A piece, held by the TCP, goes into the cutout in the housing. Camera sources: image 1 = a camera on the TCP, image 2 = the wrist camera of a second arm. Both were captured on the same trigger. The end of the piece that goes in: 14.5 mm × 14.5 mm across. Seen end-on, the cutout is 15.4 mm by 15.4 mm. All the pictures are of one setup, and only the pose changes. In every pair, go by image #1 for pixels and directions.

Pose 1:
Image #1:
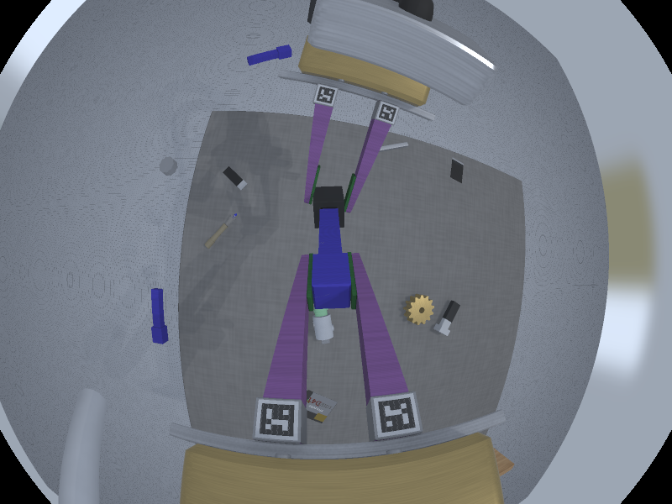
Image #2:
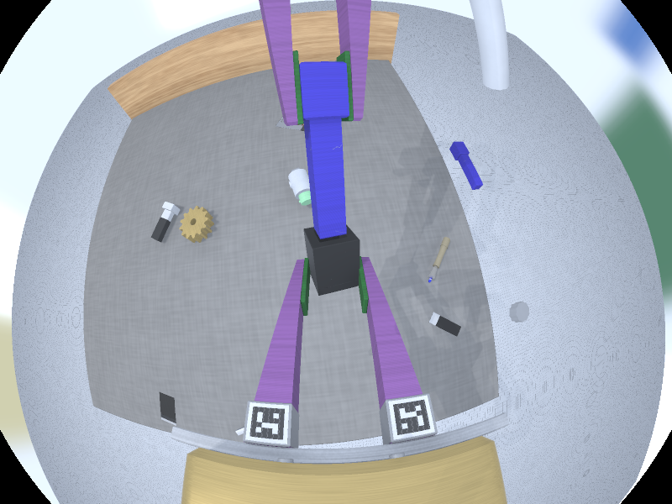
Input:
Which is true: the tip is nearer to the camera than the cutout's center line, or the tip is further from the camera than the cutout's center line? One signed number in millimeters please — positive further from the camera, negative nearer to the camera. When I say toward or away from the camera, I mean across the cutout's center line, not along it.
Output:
0.0
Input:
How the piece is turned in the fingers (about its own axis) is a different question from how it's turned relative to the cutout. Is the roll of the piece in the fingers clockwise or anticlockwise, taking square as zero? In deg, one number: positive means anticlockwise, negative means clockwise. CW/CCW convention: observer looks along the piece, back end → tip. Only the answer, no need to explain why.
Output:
0
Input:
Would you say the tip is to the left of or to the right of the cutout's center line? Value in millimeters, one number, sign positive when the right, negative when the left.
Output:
0.0
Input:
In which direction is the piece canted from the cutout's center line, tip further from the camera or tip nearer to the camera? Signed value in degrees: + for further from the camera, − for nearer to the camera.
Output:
0
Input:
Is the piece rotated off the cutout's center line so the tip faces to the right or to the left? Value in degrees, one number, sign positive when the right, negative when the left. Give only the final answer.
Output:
0
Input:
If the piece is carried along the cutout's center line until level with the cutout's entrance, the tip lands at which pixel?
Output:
(329, 215)

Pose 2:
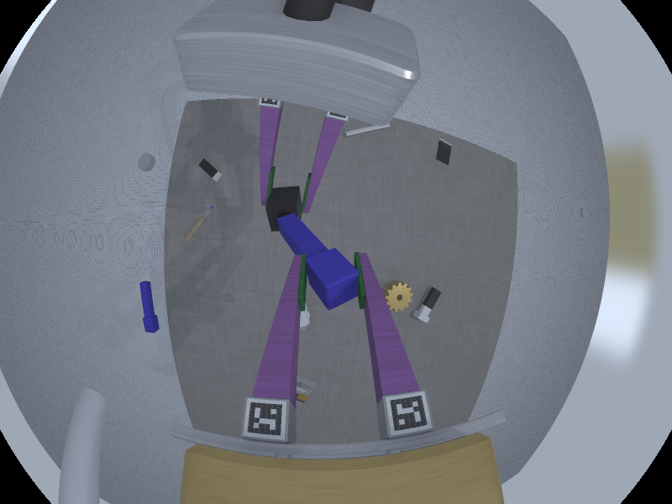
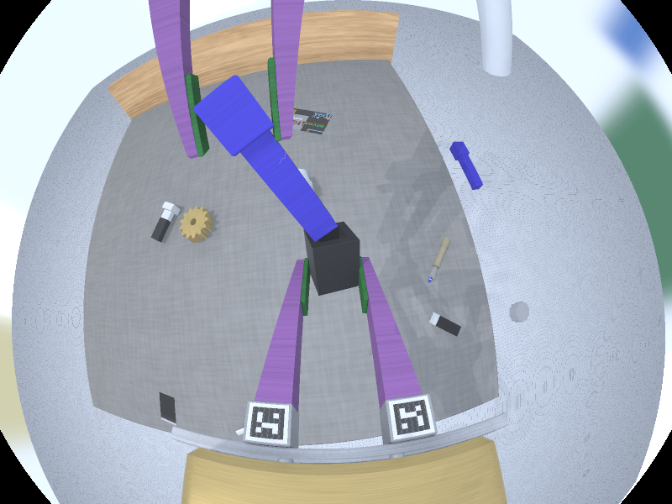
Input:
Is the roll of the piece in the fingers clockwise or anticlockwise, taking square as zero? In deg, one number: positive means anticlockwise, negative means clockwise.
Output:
2
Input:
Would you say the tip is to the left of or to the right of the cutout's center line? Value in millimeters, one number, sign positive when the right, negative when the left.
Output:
3.3
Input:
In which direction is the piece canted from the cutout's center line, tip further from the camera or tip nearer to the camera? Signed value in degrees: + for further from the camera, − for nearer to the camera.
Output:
17
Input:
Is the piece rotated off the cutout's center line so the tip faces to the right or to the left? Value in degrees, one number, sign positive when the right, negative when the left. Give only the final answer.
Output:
-25
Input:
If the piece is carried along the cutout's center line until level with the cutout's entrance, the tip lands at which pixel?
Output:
(287, 219)

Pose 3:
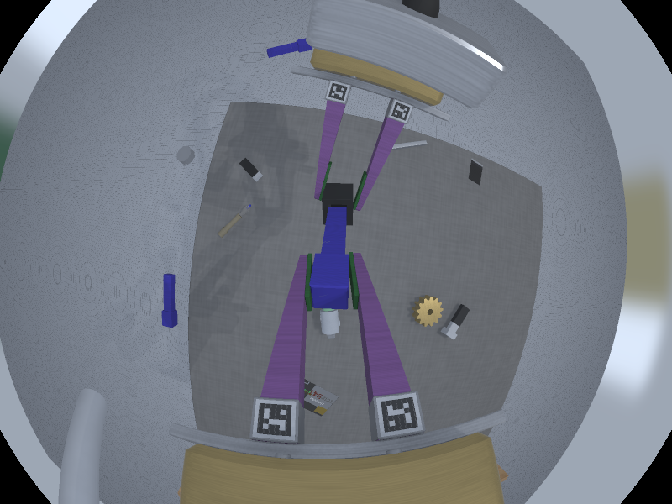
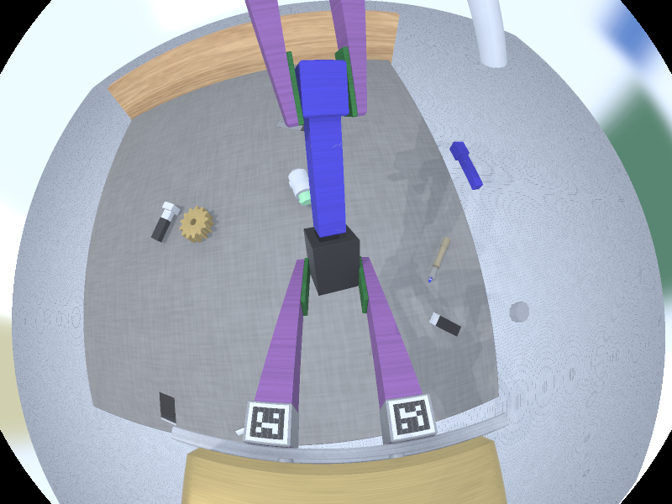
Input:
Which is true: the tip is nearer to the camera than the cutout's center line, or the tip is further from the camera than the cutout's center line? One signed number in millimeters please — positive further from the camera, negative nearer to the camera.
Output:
0.1
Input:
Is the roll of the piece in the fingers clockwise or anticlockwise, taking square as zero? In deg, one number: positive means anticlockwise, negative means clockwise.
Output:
0
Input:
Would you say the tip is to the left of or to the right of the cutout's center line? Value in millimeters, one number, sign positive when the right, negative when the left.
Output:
0.1
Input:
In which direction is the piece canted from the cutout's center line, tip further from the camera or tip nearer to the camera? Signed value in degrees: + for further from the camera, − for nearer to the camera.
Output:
0
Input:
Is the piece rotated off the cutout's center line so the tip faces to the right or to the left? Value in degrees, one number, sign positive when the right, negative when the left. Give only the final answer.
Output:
0
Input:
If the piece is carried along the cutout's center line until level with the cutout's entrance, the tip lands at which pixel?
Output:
(337, 212)

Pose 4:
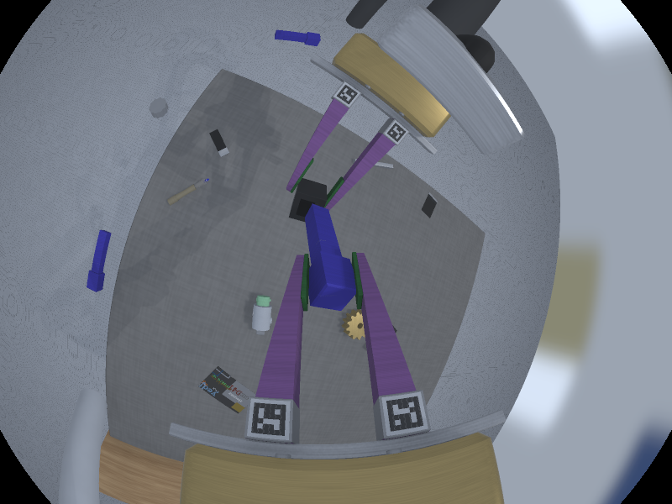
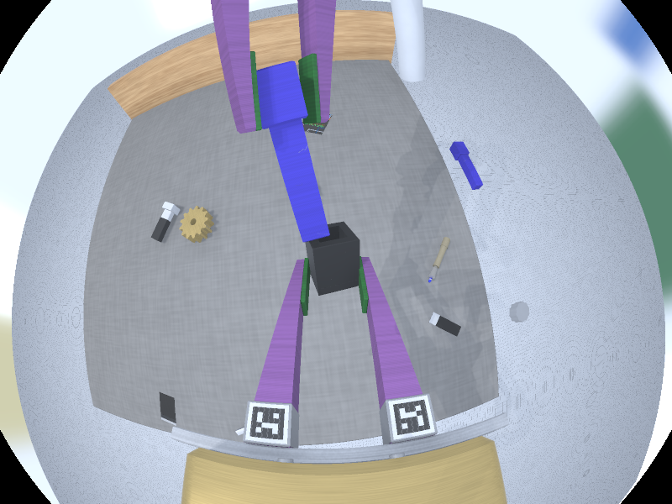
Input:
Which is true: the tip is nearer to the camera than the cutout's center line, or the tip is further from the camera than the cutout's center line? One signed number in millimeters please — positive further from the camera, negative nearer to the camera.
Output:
1.9
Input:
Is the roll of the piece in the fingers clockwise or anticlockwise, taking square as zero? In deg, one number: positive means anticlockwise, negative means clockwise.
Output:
-29
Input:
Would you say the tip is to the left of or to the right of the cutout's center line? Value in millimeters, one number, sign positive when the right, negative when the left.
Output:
7.8
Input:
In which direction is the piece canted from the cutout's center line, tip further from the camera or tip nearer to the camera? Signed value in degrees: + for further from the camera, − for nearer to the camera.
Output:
-2
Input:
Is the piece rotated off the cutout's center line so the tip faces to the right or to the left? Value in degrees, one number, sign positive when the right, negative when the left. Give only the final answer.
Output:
-8
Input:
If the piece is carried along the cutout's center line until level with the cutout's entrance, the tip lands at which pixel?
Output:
(316, 212)

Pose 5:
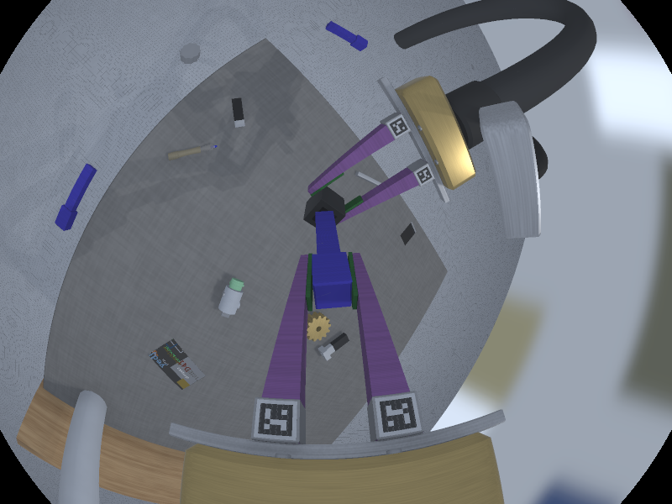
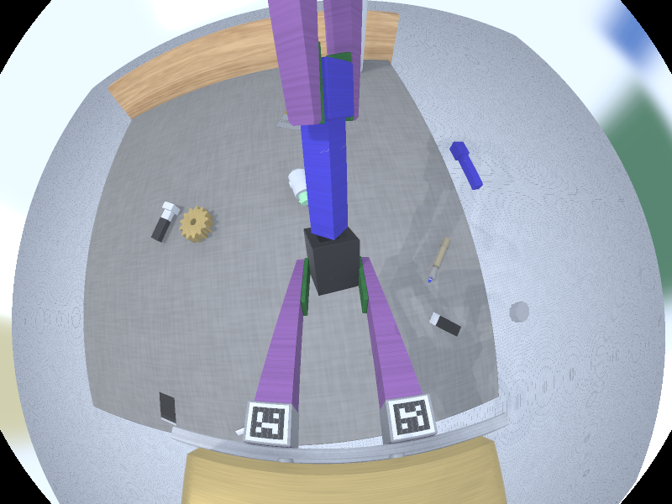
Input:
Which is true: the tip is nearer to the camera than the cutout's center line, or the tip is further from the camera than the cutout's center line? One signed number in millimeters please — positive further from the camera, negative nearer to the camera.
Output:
-0.3
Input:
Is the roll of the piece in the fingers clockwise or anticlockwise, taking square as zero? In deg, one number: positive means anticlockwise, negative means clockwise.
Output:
1
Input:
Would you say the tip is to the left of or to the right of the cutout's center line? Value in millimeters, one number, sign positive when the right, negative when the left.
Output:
0.2
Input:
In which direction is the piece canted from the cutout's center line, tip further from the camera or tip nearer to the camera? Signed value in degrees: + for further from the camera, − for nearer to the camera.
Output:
4
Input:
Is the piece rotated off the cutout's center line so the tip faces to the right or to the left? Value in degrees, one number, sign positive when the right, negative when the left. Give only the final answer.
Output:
-4
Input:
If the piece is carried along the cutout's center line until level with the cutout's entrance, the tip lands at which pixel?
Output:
(324, 217)

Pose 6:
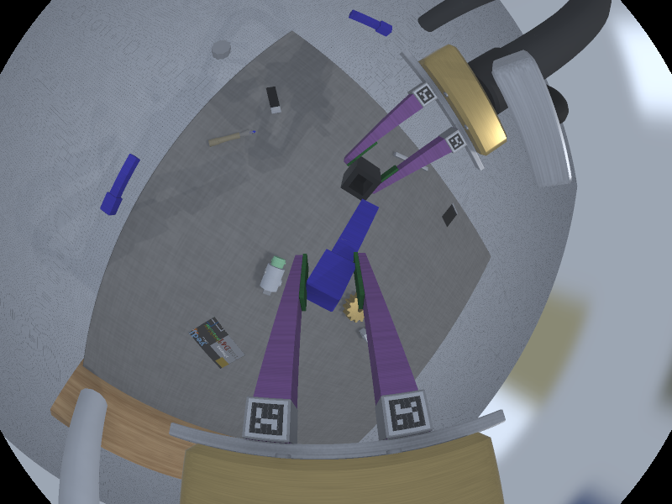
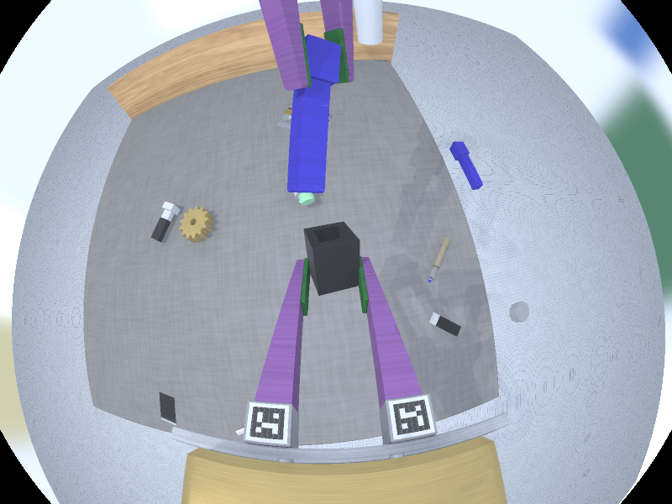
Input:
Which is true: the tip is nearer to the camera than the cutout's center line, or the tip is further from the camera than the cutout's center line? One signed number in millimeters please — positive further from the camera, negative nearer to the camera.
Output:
8.8
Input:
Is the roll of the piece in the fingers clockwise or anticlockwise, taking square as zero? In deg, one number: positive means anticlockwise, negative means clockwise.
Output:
-15
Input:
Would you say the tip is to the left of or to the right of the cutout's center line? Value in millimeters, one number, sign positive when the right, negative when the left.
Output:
6.7
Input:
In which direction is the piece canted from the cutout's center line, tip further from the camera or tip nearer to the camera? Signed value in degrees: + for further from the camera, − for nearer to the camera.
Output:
-6
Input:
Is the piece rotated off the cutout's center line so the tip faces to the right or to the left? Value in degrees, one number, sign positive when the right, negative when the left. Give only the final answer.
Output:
17
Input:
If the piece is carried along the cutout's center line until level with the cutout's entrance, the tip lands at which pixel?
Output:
(368, 194)
